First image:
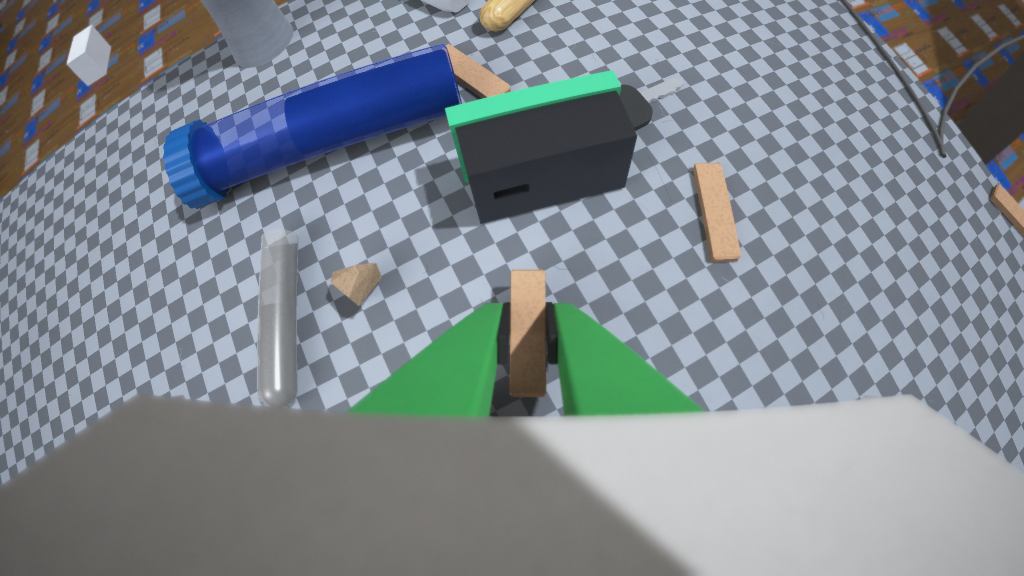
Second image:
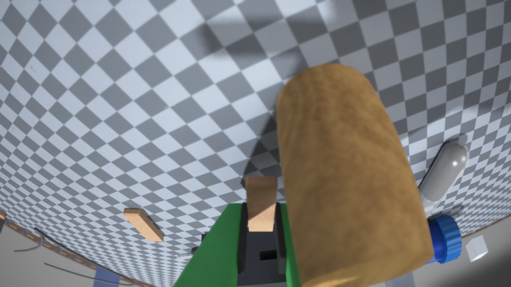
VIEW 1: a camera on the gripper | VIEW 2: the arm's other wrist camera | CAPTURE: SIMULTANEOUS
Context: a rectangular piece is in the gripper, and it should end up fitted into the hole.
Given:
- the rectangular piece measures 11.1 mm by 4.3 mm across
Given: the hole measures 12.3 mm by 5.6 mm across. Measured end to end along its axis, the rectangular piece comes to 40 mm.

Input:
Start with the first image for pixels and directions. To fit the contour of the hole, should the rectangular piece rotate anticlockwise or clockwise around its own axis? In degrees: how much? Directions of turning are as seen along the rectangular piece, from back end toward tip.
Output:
Anticlockwise, 2°
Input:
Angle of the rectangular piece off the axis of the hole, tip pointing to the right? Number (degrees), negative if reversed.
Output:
15
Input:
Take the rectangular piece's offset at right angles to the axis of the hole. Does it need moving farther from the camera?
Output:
No.
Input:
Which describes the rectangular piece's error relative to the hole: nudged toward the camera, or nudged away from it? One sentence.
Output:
It's nudged away from the camera.
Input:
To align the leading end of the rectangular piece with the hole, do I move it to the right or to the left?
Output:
Right
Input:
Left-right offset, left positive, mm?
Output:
2.3 mm
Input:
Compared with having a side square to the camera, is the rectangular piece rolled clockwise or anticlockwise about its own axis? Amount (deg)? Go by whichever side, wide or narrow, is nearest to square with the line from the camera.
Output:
0°
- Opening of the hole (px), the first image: [511, 191]
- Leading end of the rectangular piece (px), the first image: [528, 271]
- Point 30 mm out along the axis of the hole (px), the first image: [535, 272]
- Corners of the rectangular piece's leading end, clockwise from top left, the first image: [512, 269], [543, 269], [543, 272], [512, 272]
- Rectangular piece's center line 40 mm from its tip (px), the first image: [528, 394]
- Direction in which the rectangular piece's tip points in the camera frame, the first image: [0.00, -0.95, 0.32]
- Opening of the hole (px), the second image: [270, 254]
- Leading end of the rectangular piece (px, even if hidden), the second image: [260, 228]
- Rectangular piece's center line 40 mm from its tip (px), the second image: [261, 180]
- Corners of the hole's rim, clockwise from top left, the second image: [259, 251], [281, 248], [281, 258], [259, 260]
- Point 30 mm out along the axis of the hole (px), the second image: [255, 236]
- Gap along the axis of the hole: 27.1 mm
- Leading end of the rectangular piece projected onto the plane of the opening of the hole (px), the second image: [273, 245]
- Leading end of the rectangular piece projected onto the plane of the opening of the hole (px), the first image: [507, 200]
